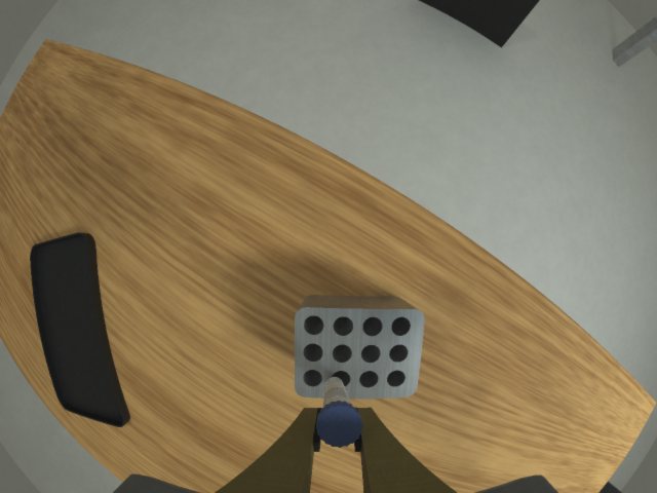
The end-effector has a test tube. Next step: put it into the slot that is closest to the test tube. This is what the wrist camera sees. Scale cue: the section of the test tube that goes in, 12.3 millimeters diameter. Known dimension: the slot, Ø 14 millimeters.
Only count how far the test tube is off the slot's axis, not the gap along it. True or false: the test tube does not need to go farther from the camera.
True
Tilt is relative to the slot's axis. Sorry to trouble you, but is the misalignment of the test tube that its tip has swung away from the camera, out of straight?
Yes
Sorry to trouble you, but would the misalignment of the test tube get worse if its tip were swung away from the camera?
Yes
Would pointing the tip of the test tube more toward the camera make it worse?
No
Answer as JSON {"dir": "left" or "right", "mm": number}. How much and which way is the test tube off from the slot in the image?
{"dir": "left", "mm": 5}
